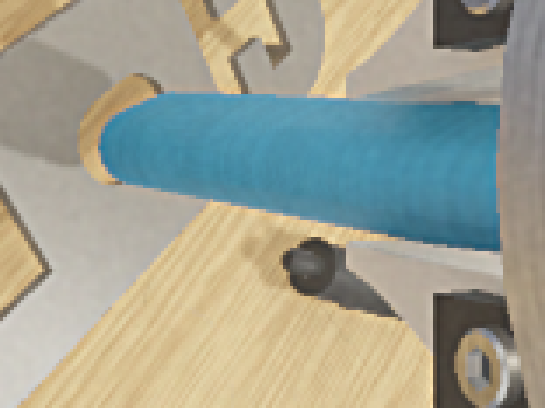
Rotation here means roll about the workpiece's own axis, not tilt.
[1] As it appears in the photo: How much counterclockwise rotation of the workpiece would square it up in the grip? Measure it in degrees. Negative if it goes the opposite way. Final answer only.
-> -25
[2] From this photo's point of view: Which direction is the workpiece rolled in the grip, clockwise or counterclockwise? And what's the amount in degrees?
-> 25° counterclockwise
